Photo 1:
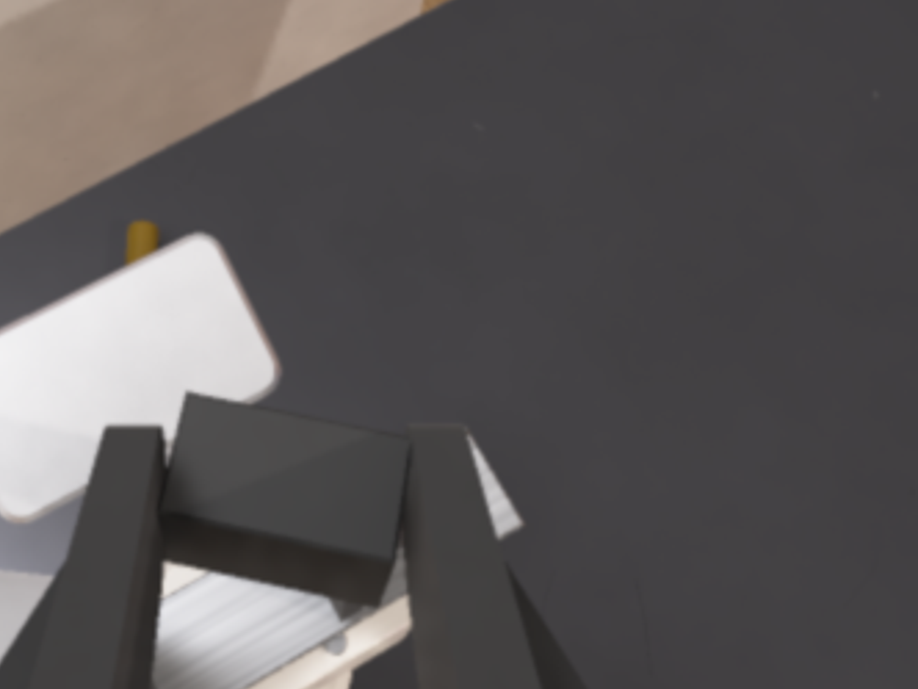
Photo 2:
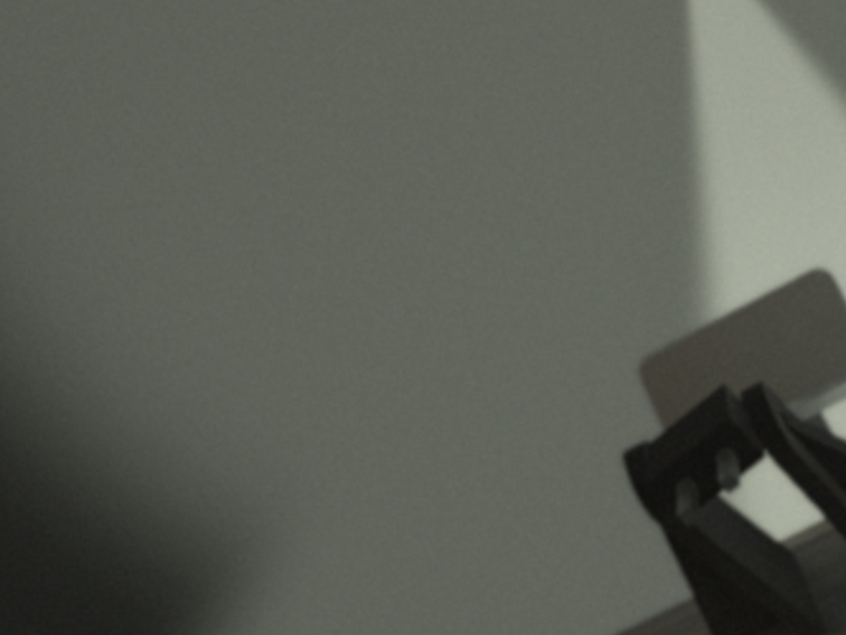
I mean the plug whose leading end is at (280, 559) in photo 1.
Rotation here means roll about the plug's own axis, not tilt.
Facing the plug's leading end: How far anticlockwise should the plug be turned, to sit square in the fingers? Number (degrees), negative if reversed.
-11
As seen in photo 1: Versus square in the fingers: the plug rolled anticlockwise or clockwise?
clockwise
